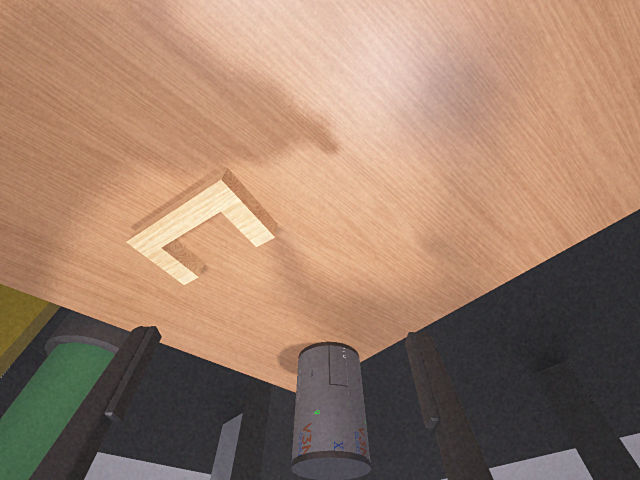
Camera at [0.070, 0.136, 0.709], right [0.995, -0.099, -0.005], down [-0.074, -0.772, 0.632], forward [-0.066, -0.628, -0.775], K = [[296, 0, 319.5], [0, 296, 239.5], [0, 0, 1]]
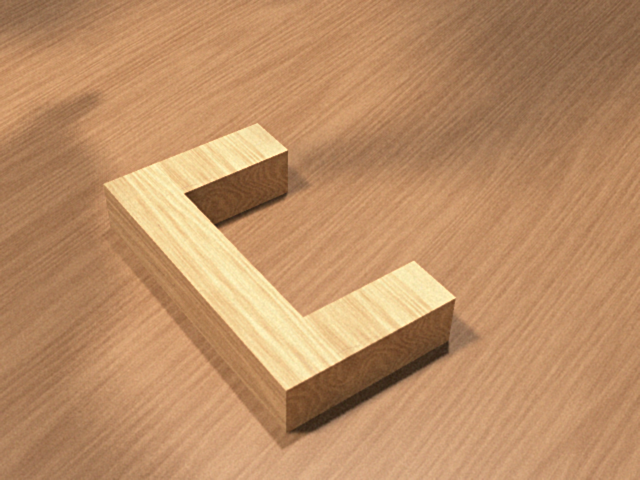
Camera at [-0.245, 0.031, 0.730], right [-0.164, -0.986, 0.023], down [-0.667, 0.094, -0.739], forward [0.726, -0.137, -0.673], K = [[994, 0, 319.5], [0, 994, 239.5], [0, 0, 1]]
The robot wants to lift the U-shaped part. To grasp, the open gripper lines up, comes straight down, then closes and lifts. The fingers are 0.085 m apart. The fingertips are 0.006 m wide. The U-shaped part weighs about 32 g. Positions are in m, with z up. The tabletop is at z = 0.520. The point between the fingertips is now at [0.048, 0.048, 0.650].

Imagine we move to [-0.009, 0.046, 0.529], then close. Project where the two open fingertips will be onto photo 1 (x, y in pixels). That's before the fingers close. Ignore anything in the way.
[155, 181] and [281, 184]

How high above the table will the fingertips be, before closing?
0.009 m

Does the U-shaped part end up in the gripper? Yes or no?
No

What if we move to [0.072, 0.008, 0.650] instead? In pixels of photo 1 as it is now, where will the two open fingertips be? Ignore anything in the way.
[255, 382] and [455, 386]

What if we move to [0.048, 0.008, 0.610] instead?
[224, 308] and [383, 311]

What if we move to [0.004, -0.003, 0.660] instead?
[102, 425] and [299, 428]

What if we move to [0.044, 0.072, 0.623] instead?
[150, 227] and [383, 234]

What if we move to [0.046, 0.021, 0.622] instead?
[204, 313] and [383, 317]
